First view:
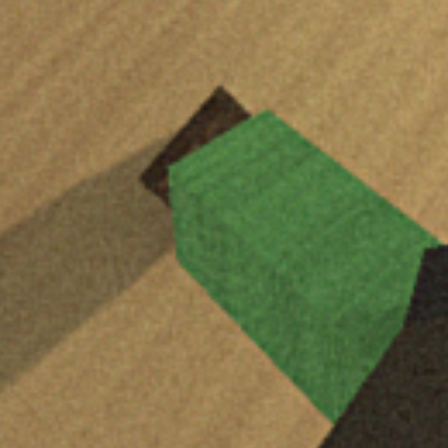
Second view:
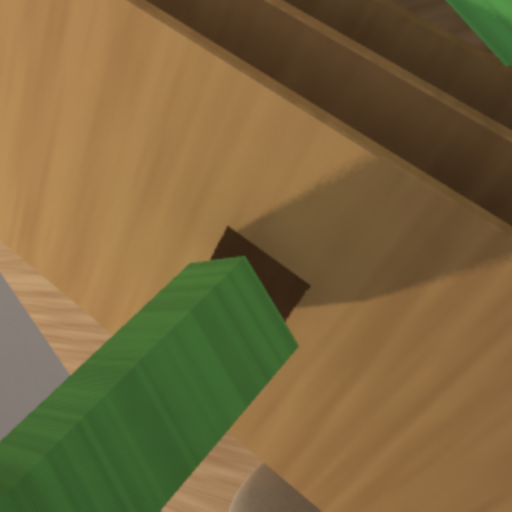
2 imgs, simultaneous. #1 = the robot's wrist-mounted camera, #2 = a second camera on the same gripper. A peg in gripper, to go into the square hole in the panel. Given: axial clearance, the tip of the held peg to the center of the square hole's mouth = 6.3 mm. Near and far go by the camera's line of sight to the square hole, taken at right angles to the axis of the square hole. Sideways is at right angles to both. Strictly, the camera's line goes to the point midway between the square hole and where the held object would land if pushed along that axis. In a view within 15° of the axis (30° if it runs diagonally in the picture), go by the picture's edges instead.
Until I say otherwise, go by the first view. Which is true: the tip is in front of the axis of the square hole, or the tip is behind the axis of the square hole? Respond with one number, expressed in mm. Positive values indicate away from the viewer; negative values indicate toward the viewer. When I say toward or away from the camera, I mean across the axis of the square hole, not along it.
0
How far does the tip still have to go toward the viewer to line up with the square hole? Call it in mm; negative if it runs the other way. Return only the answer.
0
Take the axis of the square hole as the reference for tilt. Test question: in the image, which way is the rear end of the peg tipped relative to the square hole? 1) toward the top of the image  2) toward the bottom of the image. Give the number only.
2
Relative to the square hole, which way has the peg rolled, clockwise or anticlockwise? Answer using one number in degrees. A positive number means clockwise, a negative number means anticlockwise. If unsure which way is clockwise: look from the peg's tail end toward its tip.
28
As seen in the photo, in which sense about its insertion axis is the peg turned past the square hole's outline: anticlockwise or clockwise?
clockwise
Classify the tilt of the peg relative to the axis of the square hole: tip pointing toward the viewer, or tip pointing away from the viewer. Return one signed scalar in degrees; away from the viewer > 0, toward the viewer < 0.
-11
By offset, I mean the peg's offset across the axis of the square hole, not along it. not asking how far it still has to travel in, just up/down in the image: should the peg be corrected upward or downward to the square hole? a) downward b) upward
b
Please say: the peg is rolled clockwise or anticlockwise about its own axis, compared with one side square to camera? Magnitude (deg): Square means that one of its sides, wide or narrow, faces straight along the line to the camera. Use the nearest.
29° clockwise
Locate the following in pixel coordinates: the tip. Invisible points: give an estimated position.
(223, 182)
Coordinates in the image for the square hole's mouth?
(211, 159)
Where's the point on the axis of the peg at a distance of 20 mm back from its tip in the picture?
(305, 255)
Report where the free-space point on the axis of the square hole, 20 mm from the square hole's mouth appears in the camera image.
(277, 210)
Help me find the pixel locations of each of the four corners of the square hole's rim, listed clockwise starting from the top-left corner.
(220, 83), (278, 140), (202, 236), (136, 179)
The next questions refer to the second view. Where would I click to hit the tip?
(241, 302)
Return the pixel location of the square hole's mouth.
(255, 276)
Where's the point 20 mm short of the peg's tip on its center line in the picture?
(162, 384)
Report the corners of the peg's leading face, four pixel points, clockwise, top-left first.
(190, 262), (245, 256), (299, 346), (238, 345)
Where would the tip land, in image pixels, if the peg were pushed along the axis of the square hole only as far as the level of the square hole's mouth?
(258, 273)
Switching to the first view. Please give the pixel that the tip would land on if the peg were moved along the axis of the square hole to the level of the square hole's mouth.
(204, 166)
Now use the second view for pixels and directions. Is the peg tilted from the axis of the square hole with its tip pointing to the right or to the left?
Right
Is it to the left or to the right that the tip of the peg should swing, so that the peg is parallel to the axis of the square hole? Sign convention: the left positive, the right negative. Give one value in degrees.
11
